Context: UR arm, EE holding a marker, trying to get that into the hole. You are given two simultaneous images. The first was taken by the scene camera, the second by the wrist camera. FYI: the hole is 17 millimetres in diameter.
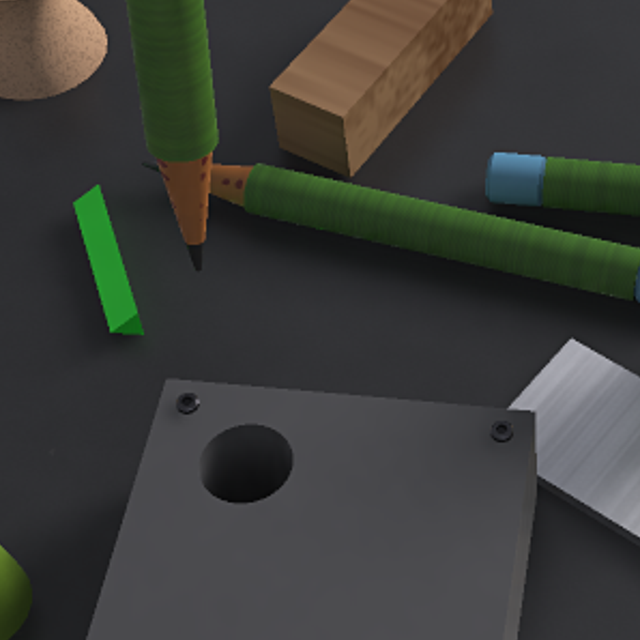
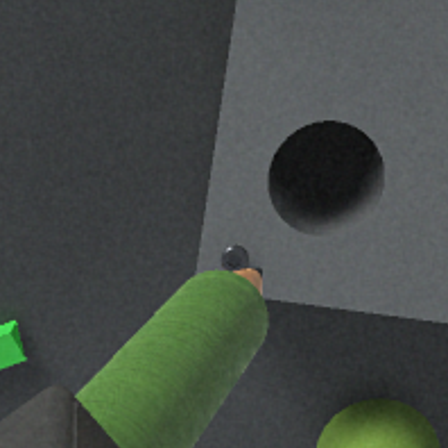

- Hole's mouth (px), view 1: (245, 463)
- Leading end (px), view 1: (198, 269)
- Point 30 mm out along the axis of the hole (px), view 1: (222, 363)
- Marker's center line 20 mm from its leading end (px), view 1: (186, 174)
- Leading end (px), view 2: (257, 271)
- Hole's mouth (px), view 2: (326, 179)
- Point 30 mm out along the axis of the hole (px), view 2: (333, 224)
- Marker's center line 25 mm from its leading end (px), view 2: (221, 316)
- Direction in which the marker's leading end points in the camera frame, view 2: [0.30, -0.35, 0.89]
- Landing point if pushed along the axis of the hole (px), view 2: (259, 200)
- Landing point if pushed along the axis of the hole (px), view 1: (234, 419)
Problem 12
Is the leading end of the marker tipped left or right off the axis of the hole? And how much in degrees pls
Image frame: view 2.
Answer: 9° right
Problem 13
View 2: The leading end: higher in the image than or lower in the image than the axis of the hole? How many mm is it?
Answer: 3.3 mm lower
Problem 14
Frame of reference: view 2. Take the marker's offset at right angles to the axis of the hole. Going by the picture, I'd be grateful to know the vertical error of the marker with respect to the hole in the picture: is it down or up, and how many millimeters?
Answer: Down, 3.3 mm
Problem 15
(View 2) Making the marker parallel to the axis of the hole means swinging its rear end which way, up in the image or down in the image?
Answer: Down
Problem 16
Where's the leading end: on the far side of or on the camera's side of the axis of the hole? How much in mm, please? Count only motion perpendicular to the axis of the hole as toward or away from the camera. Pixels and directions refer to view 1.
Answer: 10.1 mm to the far side
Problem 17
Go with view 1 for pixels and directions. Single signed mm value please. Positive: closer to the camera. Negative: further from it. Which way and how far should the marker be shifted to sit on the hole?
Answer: 10.1
